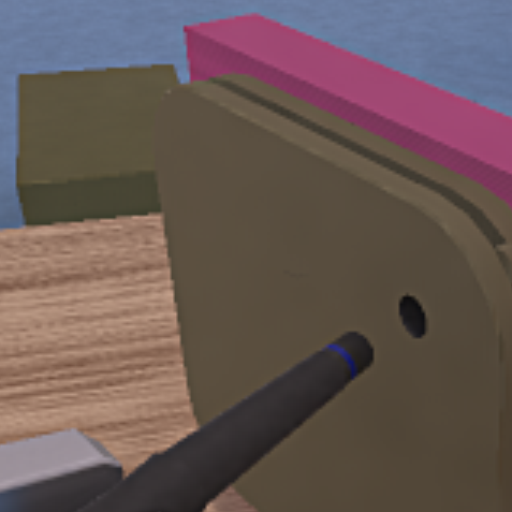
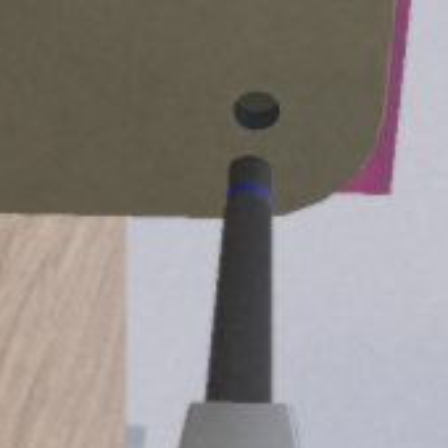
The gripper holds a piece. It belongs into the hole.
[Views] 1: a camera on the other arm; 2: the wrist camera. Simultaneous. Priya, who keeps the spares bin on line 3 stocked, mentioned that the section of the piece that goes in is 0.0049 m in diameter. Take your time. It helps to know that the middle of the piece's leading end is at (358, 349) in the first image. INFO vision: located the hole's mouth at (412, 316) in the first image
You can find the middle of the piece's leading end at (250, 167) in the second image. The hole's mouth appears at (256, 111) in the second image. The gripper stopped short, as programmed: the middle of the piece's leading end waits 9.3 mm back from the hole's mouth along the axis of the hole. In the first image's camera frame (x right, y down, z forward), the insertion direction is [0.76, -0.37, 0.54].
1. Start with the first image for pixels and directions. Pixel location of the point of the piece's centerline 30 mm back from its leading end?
(180, 481)
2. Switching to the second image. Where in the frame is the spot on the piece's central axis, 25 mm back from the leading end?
(240, 366)
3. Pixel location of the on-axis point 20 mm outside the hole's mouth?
(255, 219)
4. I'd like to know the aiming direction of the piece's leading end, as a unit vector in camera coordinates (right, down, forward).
[0.04, -0.83, 0.55]
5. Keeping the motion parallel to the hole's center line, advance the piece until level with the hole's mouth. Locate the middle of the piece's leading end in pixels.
(251, 120)
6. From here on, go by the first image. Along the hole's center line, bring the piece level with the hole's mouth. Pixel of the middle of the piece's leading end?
(419, 325)
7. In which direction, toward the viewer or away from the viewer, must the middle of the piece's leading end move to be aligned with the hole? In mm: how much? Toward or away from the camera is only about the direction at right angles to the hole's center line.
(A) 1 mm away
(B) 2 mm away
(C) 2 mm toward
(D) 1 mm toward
A
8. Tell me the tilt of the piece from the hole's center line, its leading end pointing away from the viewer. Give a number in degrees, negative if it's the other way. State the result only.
14
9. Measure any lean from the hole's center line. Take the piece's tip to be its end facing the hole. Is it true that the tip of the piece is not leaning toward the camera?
Yes
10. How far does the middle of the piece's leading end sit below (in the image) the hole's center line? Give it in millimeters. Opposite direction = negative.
1
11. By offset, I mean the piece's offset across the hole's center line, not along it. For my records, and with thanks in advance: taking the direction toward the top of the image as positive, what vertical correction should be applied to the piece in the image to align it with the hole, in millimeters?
+1 mm
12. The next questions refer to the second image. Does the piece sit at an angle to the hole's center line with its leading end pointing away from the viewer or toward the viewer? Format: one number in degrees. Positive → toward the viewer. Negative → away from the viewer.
18
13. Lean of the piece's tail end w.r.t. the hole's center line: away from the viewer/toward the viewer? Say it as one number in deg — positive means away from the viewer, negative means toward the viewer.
18
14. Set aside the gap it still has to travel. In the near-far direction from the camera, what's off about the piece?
It's too far from the camera.
